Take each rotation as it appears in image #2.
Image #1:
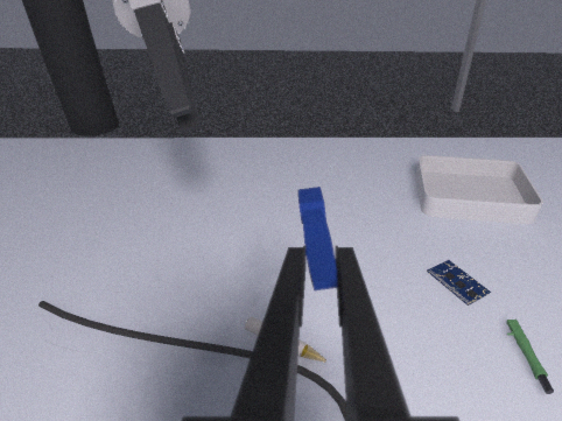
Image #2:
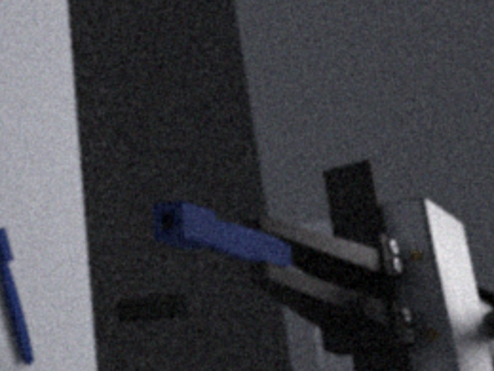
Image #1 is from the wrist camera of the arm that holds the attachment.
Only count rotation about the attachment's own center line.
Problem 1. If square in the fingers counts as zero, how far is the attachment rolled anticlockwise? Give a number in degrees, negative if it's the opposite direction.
-6
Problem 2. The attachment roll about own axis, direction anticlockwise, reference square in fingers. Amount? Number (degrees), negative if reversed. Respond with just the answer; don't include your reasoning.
-6
